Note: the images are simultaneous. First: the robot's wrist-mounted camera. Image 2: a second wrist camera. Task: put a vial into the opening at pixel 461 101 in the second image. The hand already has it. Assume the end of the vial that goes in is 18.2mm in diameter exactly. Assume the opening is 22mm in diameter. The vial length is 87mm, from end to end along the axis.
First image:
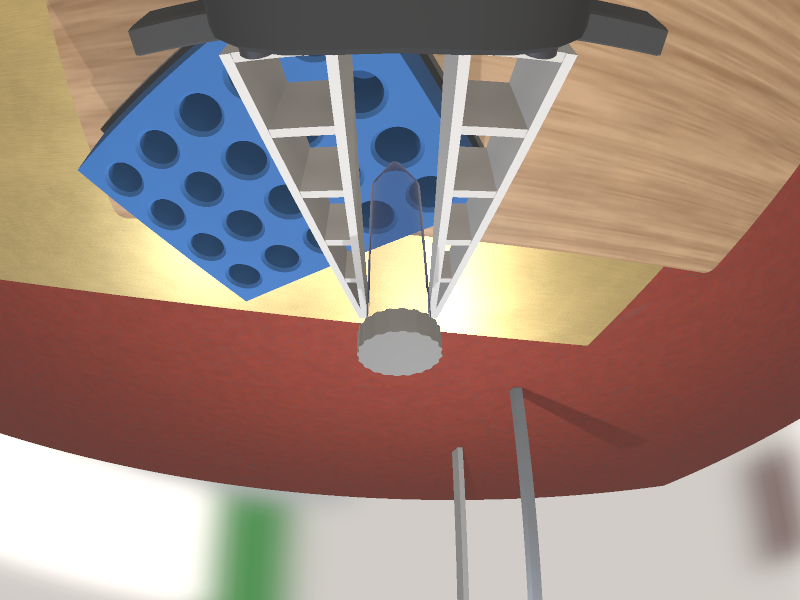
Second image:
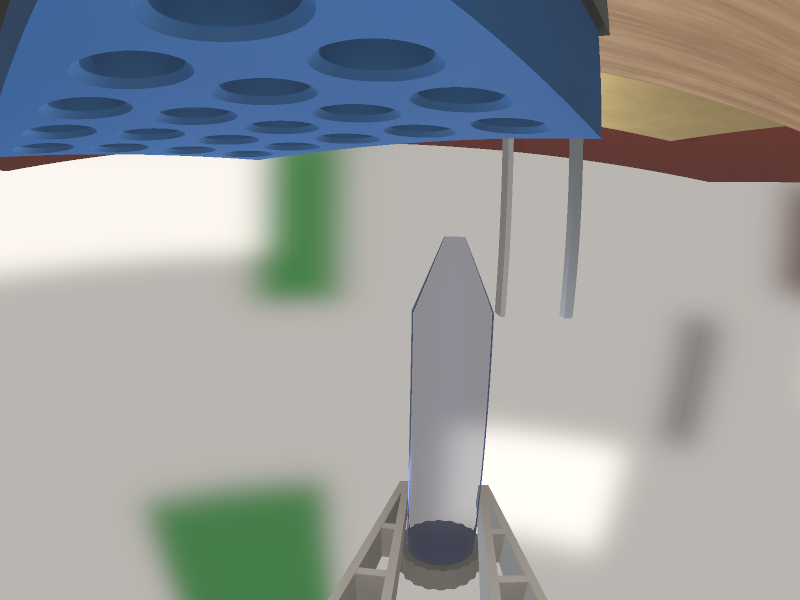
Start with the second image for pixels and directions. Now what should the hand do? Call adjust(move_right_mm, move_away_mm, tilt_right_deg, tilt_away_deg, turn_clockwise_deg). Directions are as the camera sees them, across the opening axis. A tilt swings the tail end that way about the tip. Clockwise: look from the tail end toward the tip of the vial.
adjust(0.7, 14.8, -1, 3, 0)
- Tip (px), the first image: (394, 166)
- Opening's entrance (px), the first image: (397, 148)
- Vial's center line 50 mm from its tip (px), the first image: (397, 255)
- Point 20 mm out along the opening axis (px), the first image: (397, 173)
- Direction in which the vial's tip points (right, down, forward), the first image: [-0.02, -0.79, 0.61]
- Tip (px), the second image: (454, 236)
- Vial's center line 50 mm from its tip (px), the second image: (446, 449)
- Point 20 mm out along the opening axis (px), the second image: (459, 178)
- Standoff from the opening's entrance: 34 mm
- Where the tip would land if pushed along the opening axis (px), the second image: (458, 84)
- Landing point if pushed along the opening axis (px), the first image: (395, 122)
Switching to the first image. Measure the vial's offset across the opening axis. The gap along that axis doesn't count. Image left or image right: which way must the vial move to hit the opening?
Image right
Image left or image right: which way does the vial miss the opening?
Image left
